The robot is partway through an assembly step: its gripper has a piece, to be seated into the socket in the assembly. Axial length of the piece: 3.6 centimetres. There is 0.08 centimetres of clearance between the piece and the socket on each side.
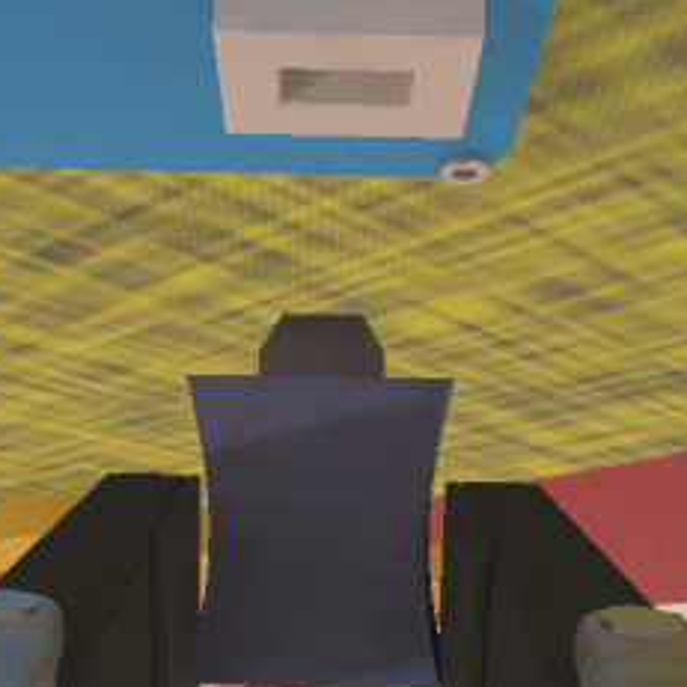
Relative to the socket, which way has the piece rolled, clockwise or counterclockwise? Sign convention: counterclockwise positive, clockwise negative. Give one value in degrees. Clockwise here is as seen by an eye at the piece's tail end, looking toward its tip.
+9.4
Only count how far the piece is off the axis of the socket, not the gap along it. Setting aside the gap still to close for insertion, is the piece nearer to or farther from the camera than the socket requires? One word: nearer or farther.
nearer
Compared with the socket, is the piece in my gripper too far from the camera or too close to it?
It's too close to the camera.
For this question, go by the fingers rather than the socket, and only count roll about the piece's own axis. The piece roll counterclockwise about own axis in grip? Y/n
Yes
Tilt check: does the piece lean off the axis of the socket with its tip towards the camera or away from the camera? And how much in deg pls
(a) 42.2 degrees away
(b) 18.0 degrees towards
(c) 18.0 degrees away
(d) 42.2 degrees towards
b
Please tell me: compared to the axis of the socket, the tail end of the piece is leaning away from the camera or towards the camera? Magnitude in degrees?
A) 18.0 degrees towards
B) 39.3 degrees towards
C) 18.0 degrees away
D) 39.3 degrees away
C
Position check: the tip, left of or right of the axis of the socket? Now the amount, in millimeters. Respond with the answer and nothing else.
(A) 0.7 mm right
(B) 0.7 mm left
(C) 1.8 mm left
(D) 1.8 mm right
C
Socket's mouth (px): (346, 91)
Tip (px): (323, 314)
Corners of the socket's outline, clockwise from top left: (280, 71), (413, 74), (409, 110), (281, 107)
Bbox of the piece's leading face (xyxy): [282, 313, 363, 315]
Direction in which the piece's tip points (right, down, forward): [0.02, -0.99, -0.16]
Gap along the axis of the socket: 24.4 mm
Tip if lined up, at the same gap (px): (341, 323)
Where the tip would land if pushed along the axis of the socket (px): (328, 78)
